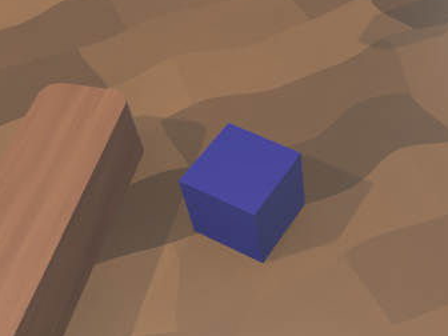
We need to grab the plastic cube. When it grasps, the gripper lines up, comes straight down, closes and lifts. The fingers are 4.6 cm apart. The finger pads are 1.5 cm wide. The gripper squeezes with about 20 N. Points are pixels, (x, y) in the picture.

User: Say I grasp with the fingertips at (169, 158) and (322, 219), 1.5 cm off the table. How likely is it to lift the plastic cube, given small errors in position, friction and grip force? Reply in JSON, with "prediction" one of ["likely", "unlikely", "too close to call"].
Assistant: {"prediction": "likely"}
